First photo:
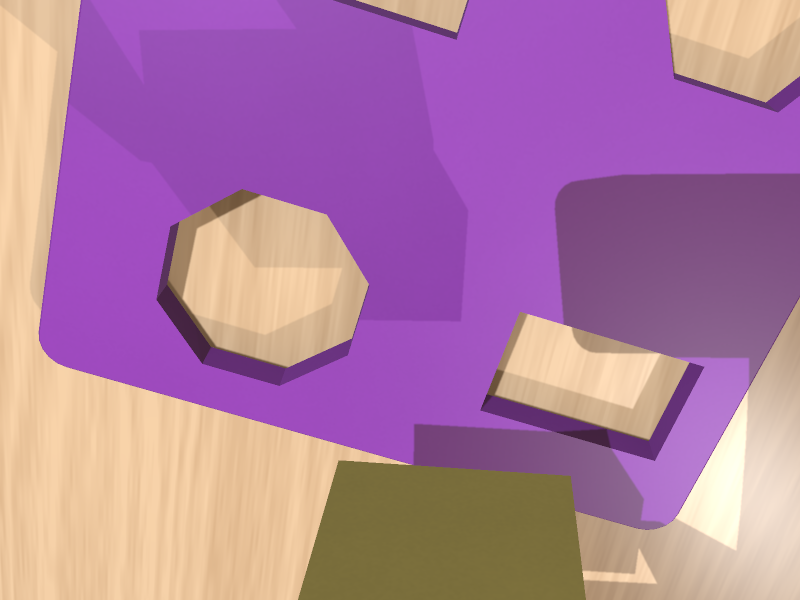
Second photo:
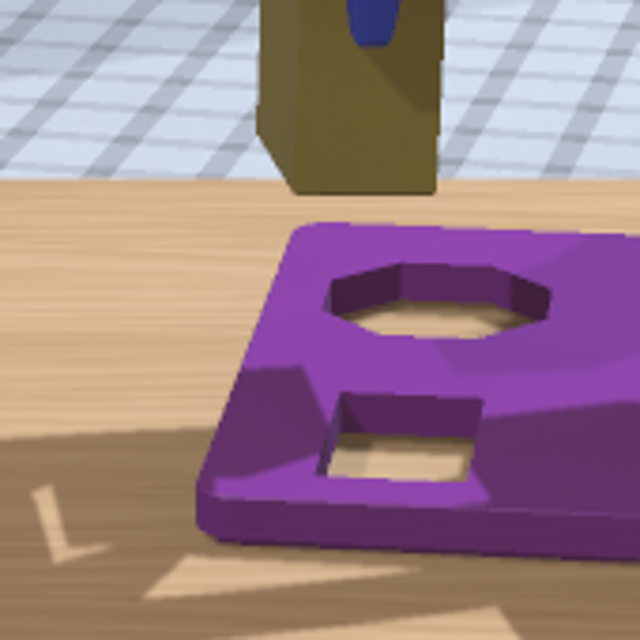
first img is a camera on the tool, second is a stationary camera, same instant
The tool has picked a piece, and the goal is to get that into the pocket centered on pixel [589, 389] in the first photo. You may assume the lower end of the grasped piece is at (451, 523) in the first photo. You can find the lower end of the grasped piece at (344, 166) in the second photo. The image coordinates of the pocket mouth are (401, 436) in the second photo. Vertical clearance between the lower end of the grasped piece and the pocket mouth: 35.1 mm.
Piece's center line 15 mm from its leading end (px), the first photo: (445, 589)
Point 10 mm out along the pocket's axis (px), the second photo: (402, 374)

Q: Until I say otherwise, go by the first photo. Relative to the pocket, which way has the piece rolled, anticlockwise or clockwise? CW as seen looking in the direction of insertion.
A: Anticlockwise

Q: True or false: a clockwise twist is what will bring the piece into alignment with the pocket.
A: True
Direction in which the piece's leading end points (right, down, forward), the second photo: [-0.05, 0.94, 0.35]
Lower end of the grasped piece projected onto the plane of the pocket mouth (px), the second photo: (342, 380)

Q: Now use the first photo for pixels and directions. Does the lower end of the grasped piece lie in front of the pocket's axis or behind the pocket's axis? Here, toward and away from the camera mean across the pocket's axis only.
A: Behind

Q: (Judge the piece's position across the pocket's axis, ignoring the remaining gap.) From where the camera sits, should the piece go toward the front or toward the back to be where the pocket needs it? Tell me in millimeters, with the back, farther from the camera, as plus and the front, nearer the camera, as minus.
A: -1 mm

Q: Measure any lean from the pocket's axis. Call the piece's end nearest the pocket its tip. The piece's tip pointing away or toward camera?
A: away

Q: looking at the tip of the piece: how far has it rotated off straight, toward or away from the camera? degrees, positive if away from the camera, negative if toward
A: +3°
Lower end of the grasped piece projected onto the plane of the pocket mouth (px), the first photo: (454, 403)
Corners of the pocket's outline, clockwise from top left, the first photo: (519, 311), (704, 366), (654, 460), (480, 410)
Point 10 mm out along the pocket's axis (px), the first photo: (596, 418)

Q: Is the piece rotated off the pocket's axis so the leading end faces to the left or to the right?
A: Right

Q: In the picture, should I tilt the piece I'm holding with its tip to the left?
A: Yes
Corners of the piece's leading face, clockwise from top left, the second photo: (260, 138), (389, 138), (431, 195), (296, 196)

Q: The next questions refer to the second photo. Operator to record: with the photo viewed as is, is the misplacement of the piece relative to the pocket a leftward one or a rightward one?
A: Leftward

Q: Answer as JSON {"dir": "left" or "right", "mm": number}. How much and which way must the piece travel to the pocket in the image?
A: {"dir": "right", "mm": 9}
